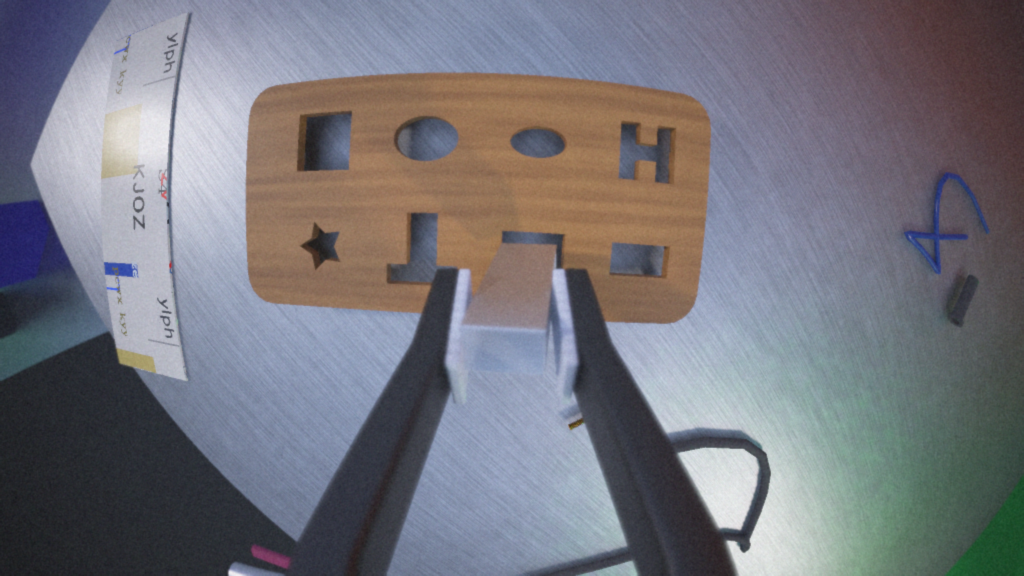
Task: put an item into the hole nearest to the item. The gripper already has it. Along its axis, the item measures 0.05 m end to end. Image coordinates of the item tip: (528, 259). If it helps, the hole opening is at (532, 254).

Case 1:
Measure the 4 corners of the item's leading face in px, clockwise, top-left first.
(501, 242), (556, 244), (555, 276), (502, 274)
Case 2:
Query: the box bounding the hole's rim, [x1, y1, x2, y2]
[500, 230, 565, 277]
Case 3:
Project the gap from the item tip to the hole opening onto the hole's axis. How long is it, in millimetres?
Hard to tell when looking along the axis: roughly 0 to 14 mm. A side view would settle it.
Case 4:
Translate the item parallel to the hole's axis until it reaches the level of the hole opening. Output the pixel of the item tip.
(527, 256)
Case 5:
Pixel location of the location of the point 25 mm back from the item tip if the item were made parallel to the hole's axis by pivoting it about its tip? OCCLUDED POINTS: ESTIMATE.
(533, 275)
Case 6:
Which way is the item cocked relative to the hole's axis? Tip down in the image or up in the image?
Up
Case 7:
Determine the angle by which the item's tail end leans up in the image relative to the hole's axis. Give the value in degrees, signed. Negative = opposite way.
-12
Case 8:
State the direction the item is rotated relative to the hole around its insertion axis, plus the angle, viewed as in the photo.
counterclockwise, 3°
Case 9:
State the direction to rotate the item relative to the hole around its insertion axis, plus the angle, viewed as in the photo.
clockwise, 3°
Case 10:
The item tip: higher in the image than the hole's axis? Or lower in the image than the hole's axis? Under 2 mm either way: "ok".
ok
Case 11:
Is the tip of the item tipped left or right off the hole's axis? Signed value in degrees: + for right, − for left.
8
